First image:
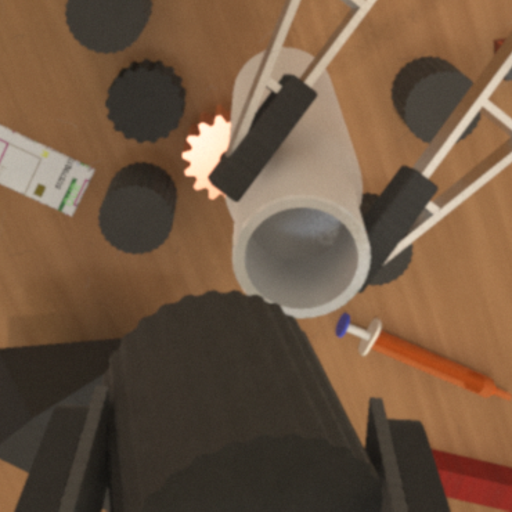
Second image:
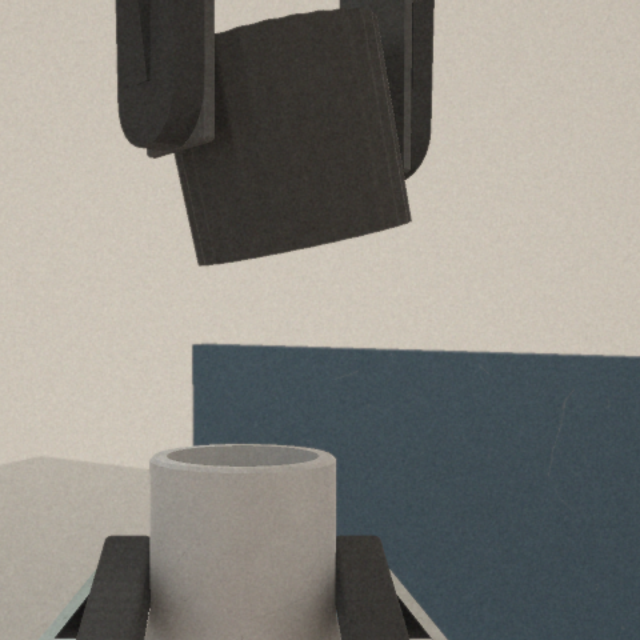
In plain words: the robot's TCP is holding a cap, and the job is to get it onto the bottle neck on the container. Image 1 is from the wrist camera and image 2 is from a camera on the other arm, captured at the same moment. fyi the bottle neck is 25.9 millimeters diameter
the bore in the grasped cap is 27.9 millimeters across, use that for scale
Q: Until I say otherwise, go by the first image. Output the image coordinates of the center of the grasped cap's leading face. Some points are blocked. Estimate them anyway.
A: [210, 384]

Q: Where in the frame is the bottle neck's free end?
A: [301, 259]

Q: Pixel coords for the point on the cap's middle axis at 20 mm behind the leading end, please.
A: [239, 486]

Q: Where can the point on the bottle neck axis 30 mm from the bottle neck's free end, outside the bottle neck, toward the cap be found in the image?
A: [312, 358]

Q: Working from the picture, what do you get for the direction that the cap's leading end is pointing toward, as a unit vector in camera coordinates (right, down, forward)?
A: [-0.21, -0.31, 0.93]

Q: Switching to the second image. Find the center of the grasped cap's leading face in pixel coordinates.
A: [303, 243]

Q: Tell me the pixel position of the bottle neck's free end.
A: [242, 455]

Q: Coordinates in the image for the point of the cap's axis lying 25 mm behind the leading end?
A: [270, 74]

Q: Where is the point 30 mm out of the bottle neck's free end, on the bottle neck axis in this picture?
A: [242, 238]

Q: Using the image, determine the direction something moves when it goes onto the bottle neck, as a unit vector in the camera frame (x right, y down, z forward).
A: [0.00, 1.00, 0.05]

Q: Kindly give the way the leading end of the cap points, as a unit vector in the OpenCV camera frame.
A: [0.21, 0.96, 0.18]

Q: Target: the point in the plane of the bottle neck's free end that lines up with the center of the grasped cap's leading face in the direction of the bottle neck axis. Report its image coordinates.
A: [302, 443]

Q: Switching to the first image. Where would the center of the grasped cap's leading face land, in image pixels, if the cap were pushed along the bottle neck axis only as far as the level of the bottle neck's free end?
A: [219, 279]

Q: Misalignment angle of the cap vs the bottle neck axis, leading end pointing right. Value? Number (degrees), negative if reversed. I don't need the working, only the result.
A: -14

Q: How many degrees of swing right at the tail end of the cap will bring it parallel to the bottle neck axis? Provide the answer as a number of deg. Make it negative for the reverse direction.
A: -14

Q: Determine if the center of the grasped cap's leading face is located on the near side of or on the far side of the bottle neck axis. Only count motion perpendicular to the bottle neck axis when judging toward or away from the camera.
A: Far side

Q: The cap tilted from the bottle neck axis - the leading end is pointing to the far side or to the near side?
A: Near side

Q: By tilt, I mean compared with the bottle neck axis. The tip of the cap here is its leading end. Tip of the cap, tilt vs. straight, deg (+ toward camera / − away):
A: 2°
